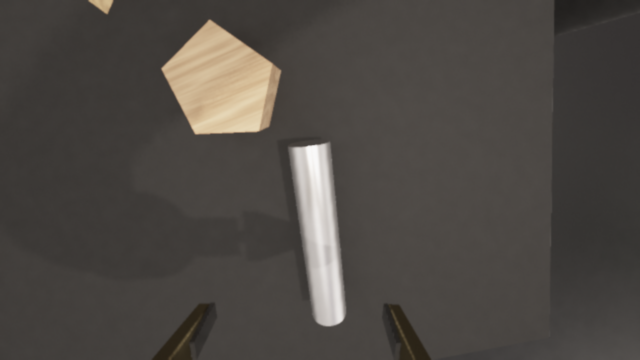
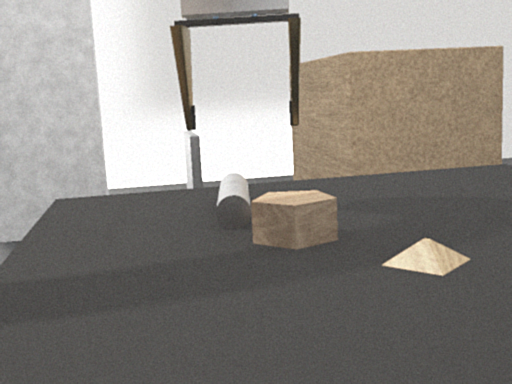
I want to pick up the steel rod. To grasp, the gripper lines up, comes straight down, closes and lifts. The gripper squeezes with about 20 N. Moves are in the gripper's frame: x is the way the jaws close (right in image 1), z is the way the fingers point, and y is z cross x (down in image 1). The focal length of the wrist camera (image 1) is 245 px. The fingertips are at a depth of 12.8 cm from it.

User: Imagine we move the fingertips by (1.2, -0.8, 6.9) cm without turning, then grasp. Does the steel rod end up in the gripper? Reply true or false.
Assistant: true

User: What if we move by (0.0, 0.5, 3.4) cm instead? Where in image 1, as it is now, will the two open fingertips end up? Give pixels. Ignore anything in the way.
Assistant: (238, 274) and (369, 275)

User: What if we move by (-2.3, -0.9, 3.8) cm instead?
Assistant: (203, 252) and (335, 252)
